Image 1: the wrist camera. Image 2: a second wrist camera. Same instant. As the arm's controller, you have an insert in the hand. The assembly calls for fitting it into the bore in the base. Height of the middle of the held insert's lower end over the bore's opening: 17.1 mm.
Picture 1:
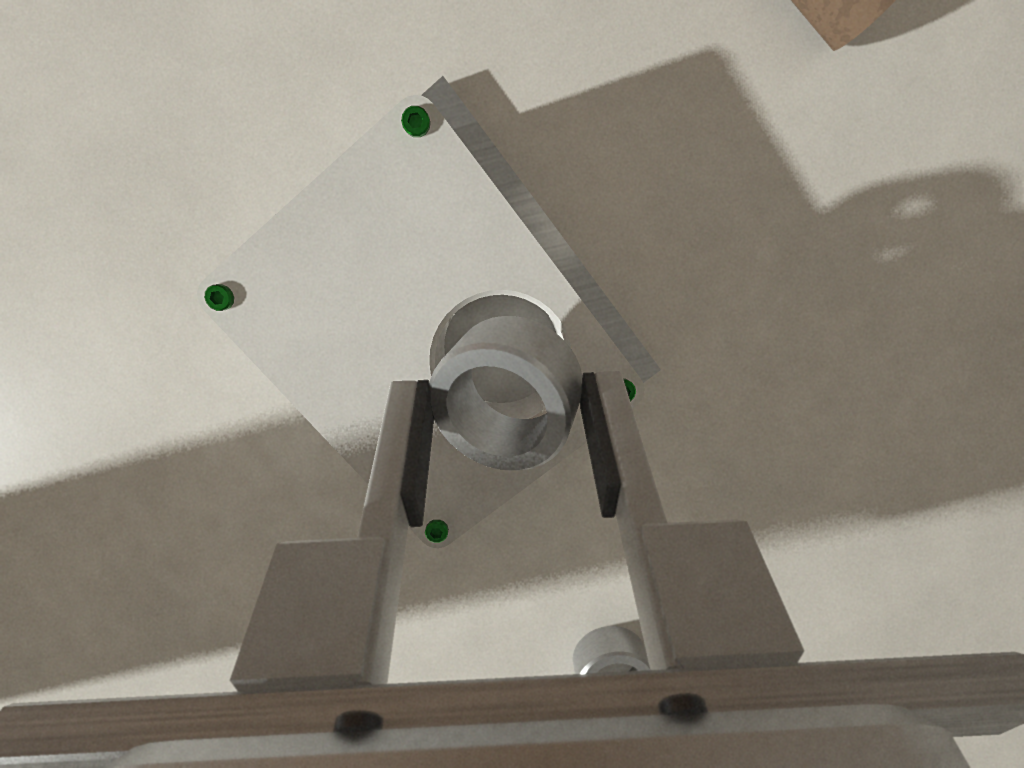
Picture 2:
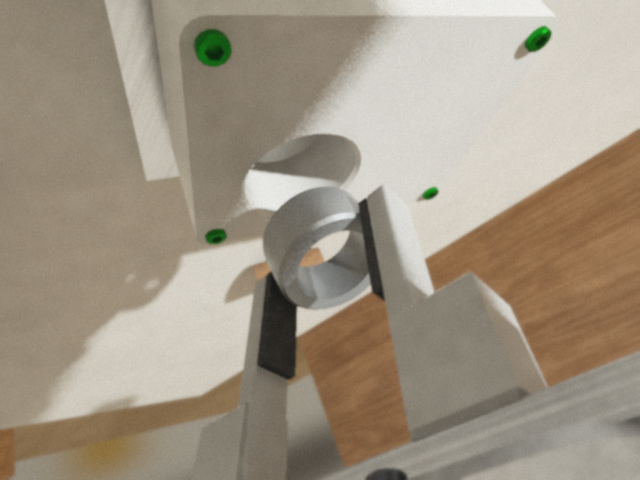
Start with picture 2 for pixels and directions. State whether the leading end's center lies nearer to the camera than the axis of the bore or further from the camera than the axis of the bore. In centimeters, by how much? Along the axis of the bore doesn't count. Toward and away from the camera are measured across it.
0.12 cm further

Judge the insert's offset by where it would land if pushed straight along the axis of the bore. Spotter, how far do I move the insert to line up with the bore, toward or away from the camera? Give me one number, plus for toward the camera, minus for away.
+1.2 mm

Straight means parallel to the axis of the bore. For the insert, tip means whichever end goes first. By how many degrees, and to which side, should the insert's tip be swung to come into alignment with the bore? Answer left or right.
8 degrees, right

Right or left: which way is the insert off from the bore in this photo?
It's off to the left.

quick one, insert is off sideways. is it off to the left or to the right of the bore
to the left

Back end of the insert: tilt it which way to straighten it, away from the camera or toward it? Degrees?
Away from the camera, 23°

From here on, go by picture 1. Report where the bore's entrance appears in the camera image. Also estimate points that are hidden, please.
[501, 362]

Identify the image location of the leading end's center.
[516, 379]

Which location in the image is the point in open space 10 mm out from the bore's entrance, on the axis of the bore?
[501, 370]

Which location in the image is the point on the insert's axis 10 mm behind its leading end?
[502, 402]

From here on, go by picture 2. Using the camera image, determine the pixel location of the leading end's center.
[315, 235]

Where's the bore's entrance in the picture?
[303, 180]

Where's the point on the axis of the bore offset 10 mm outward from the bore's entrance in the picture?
[315, 208]

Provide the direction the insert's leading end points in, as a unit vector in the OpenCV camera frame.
[-0.40, -0.55, 0.73]

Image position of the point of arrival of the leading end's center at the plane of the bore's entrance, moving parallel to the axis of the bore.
[294, 186]

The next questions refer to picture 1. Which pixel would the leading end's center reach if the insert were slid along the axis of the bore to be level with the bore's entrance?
[514, 363]

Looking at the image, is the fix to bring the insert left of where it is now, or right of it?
The fix is to bring it left.

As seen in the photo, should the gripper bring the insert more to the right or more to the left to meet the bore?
It should bring it more to the left.
